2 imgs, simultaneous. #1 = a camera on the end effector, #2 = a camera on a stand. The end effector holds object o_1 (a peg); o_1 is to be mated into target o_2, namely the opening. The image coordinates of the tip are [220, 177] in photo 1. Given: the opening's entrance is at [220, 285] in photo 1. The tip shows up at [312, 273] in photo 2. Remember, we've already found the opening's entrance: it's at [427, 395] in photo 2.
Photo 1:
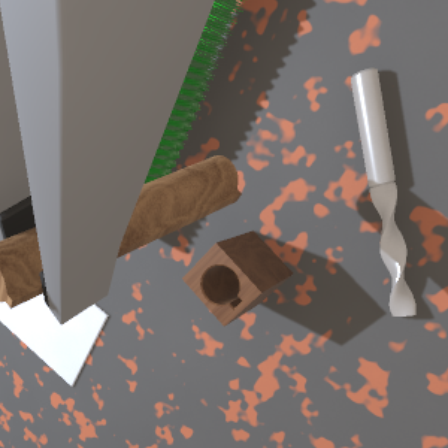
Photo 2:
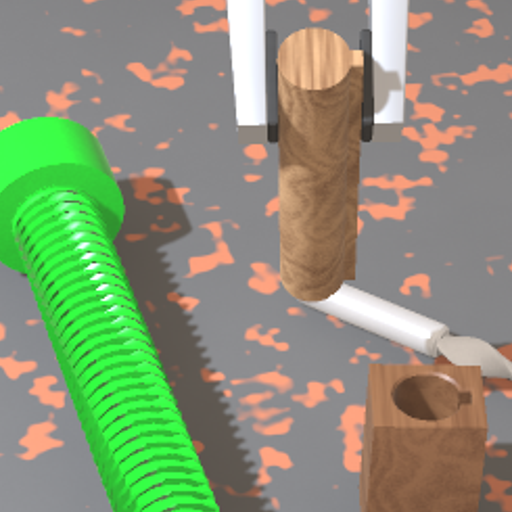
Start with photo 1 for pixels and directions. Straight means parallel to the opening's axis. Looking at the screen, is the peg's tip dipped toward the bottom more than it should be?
No
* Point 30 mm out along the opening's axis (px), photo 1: [177, 306]
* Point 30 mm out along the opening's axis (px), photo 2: [440, 278]

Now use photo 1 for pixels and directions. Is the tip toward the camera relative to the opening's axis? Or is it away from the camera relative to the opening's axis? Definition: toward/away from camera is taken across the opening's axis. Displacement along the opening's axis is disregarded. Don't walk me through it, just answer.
Toward

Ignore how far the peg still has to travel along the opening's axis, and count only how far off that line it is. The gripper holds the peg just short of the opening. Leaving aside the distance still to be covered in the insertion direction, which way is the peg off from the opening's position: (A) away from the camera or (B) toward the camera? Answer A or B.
B
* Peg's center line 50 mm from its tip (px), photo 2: [313, 144]

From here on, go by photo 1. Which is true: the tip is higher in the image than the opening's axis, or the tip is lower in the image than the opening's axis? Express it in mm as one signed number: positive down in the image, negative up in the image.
-32.4

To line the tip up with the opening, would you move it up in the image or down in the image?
Down
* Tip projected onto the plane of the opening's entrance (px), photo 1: [231, 176]
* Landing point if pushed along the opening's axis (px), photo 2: [310, 303]

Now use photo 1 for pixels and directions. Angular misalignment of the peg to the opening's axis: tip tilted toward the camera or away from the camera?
Toward

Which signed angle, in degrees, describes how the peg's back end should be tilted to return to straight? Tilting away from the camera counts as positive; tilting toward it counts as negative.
-21°
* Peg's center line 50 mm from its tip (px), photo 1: [91, 233]

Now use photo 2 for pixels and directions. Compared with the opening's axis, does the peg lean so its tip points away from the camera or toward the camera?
Away

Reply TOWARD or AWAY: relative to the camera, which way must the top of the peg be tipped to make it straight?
AWAY
